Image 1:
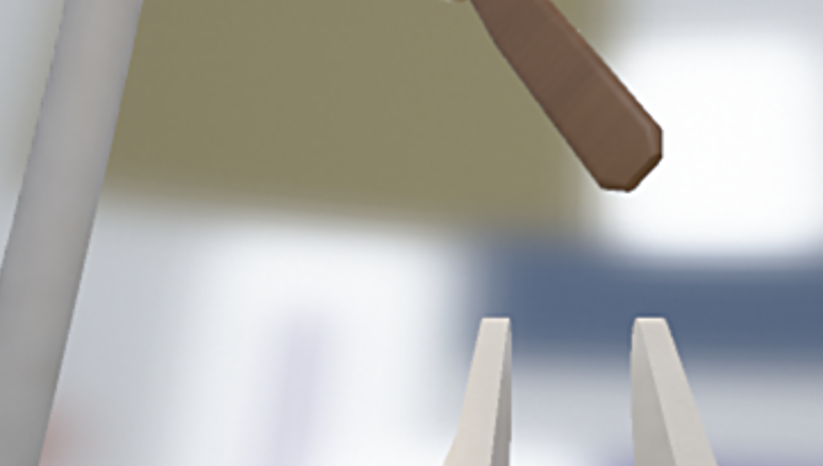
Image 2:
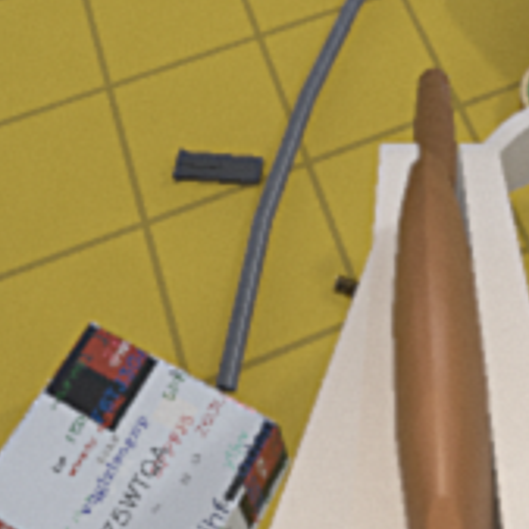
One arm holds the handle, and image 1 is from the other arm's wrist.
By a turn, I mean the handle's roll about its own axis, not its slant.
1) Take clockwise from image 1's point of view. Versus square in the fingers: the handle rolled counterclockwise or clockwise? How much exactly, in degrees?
clockwise, 4°
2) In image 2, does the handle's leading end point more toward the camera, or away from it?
away
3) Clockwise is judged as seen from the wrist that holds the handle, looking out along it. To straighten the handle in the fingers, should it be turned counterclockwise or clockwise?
clockwise
